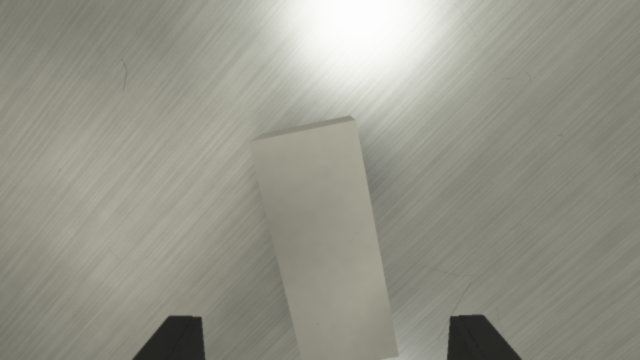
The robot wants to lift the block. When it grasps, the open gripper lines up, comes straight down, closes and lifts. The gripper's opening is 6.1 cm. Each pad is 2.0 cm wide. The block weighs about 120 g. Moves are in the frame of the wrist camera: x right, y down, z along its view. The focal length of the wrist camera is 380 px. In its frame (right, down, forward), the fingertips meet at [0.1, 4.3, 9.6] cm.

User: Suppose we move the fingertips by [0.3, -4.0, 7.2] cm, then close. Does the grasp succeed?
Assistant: Yes.
